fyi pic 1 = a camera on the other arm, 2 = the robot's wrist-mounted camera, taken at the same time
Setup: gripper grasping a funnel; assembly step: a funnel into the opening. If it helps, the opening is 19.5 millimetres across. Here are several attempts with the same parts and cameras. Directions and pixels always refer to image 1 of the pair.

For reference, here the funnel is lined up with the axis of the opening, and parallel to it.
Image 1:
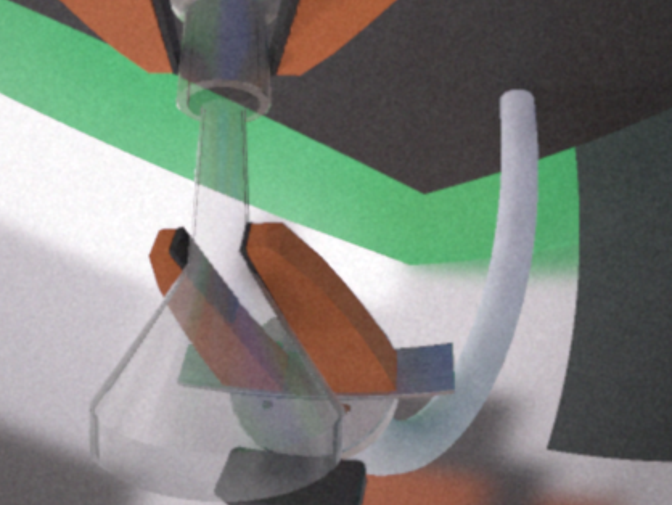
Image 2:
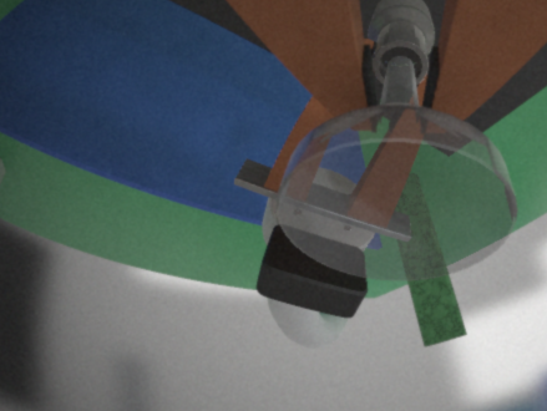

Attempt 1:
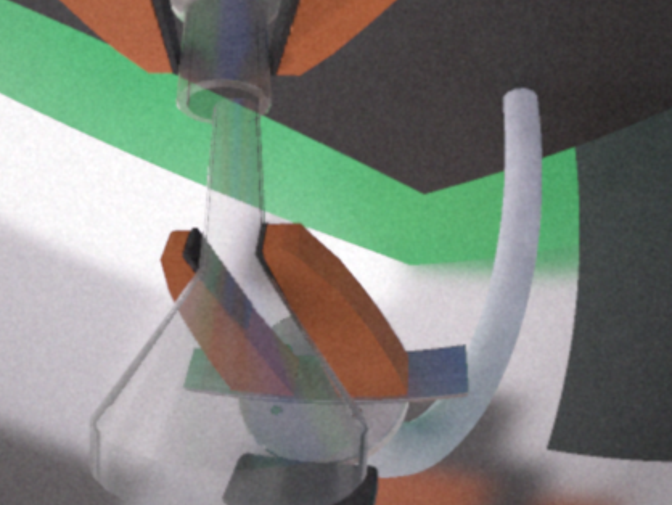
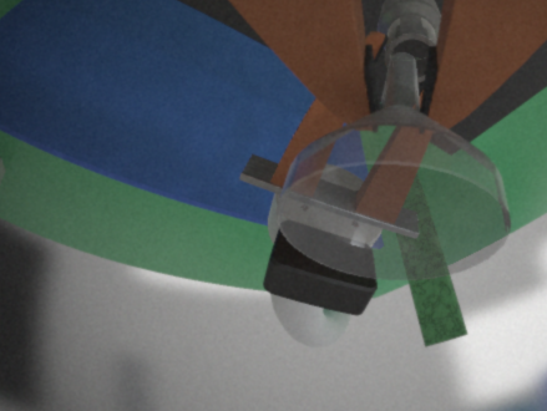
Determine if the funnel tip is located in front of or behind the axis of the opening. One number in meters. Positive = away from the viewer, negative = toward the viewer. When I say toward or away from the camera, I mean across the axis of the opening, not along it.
-0.0028

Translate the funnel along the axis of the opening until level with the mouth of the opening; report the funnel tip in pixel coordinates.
[236, 100]

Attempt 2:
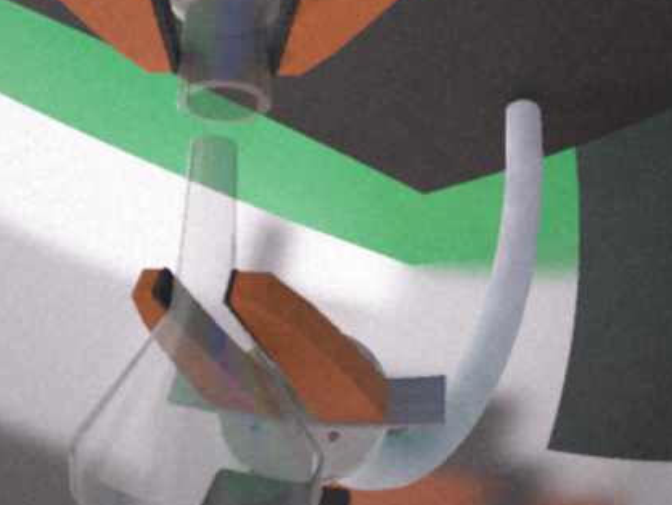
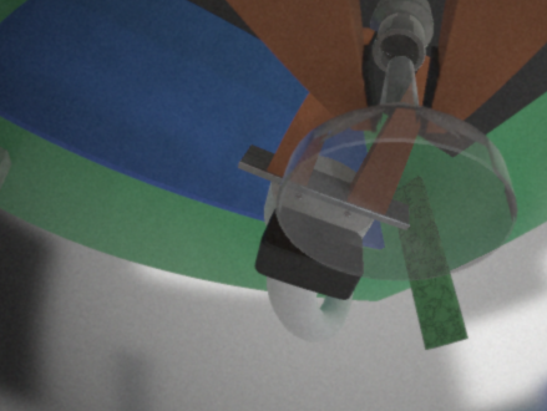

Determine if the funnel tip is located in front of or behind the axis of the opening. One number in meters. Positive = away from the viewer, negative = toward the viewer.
-0.0014

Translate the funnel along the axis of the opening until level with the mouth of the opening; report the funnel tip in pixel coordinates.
[215, 102]

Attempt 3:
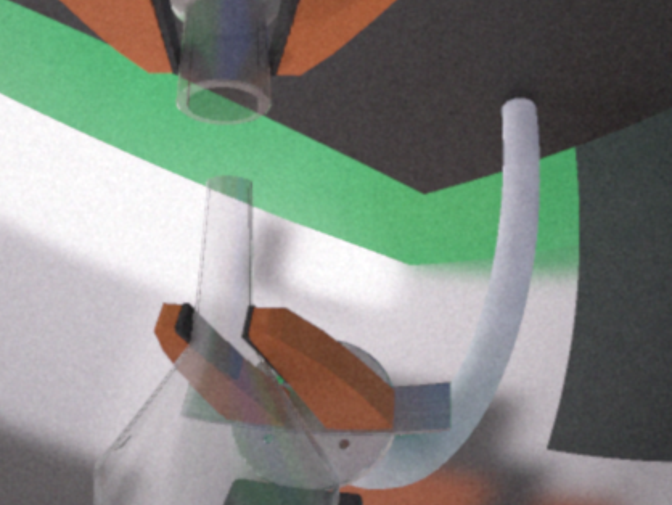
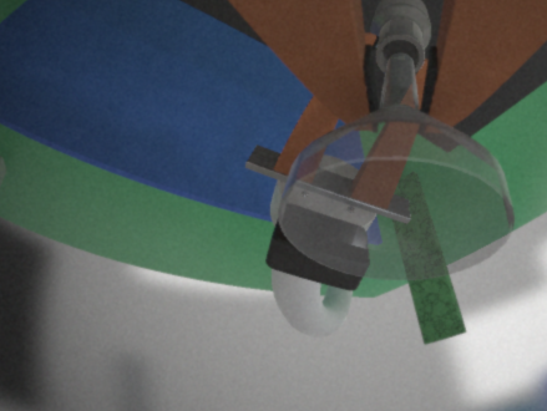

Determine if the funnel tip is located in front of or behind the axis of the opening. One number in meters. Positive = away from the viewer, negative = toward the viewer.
0.0049

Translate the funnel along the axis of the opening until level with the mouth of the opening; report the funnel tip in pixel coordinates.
[230, 113]

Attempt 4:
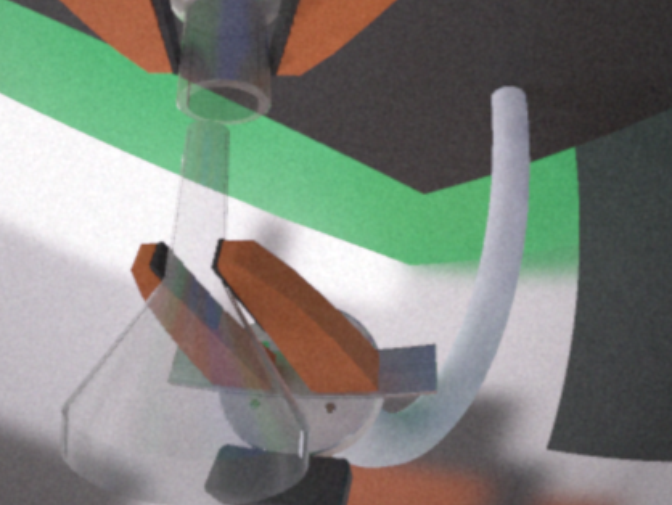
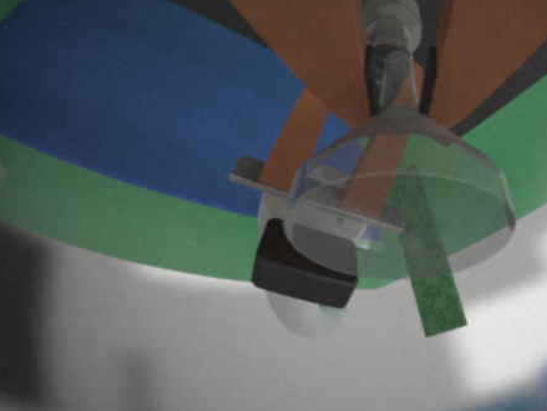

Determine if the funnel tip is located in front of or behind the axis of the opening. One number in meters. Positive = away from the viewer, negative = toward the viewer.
0.0056

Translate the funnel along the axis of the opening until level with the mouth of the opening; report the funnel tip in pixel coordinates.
[209, 114]
